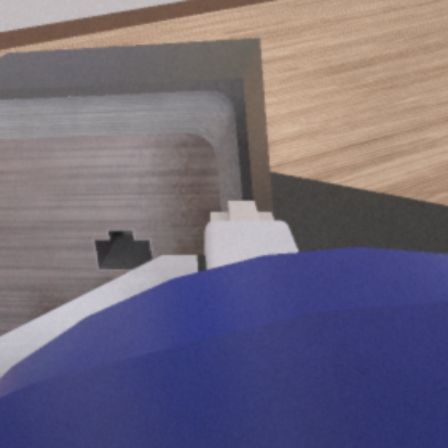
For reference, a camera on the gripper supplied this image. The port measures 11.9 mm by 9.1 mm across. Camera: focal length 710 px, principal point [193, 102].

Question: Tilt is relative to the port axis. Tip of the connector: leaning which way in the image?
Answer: Left

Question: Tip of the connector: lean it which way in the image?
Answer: Right

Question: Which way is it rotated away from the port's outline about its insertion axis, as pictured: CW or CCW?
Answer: CW

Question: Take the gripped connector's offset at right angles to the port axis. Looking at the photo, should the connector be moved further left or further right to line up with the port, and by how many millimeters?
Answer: Further left, 20 mm

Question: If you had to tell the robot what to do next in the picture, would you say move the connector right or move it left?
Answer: I'd say move it left.

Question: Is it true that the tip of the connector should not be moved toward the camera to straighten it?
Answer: No

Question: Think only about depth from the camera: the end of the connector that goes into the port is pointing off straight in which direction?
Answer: Away from the camera

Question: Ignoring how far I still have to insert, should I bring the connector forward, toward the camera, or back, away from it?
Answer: I should bring it back.

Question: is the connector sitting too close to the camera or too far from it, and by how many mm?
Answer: too close to the camera, 18 mm

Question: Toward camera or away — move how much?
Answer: 18 mm away from the camera.
